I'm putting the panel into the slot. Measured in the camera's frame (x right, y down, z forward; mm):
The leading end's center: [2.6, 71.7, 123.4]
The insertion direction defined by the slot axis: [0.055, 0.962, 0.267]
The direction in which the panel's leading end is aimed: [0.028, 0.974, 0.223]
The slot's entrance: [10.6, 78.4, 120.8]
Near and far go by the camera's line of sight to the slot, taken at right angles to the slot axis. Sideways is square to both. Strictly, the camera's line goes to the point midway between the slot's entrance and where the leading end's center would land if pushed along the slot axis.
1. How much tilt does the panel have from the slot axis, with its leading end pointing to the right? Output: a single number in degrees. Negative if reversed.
-2
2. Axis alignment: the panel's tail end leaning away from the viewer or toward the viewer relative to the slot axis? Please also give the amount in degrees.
Away, 3°
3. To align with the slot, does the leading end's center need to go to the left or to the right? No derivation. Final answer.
Right
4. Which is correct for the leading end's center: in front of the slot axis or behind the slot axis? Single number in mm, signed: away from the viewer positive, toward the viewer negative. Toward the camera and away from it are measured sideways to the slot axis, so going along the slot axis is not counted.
+4.2
